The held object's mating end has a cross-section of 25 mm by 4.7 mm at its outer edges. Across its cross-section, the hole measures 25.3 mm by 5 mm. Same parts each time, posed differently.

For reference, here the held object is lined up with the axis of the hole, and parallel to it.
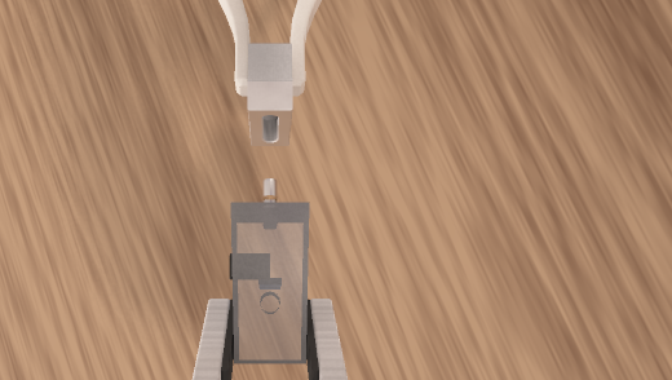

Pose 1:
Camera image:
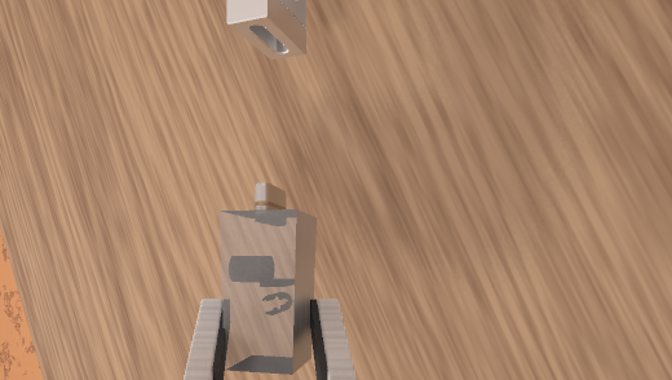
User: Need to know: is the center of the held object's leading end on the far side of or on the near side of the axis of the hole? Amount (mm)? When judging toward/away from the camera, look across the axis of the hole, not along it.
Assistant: near side, 2.0 mm

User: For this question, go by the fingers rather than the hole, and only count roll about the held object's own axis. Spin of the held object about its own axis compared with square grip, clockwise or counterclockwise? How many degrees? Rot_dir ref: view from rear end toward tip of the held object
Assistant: counterclockwise, 16°

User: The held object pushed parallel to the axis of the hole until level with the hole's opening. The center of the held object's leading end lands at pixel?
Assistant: x=272, y=38

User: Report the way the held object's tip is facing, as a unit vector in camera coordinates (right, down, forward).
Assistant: [0.01, -0.99, 0.13]

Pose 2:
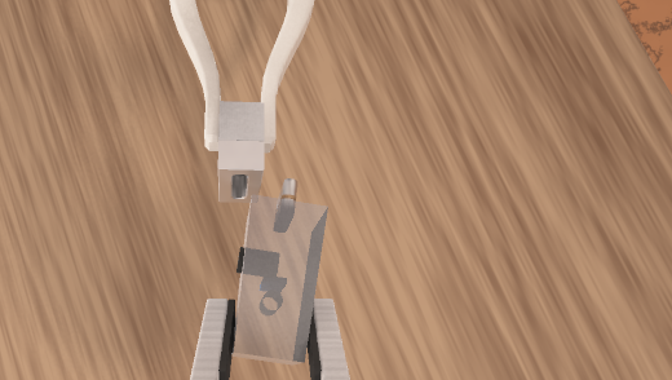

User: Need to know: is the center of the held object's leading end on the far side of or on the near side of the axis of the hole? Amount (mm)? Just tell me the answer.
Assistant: far side, 1.7 mm

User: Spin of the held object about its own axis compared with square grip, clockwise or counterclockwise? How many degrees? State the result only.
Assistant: clockwise, 6°

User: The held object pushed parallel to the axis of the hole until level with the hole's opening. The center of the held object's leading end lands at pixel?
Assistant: x=287, y=189

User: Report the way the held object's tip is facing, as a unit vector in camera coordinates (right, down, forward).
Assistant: [0.13, -0.93, 0.34]
